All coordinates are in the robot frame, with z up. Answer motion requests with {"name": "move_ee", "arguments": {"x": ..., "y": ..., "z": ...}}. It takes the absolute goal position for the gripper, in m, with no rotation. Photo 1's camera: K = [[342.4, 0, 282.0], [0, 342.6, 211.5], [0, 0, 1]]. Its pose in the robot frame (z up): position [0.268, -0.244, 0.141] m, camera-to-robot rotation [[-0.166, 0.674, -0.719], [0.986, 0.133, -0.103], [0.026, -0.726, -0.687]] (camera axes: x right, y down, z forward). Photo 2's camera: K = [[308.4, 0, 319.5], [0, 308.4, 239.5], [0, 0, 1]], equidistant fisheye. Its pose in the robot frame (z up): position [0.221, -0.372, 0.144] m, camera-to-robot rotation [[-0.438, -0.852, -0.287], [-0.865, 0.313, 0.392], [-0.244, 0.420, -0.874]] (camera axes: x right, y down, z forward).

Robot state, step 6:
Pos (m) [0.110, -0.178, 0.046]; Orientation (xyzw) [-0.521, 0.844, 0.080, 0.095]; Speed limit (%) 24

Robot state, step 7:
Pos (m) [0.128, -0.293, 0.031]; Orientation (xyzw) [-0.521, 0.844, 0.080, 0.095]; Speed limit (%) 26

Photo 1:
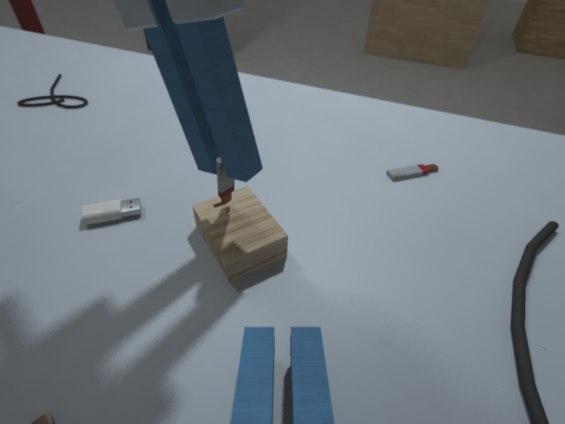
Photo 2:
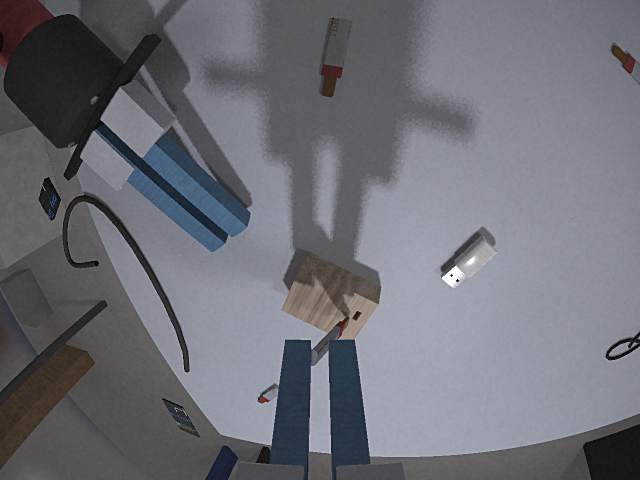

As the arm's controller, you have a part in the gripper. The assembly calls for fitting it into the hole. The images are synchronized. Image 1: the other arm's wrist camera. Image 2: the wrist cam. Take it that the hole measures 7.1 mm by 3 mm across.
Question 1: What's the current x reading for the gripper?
0.128

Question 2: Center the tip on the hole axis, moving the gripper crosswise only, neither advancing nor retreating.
{"name": "move_ee", "arguments": {"x": 0.128, "y": -0.298, "z": 0.031}}

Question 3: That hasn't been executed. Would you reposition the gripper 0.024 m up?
{"name": "move_ee", "arguments": {"x": 0.128, "y": -0.293, "z": 0.055}}
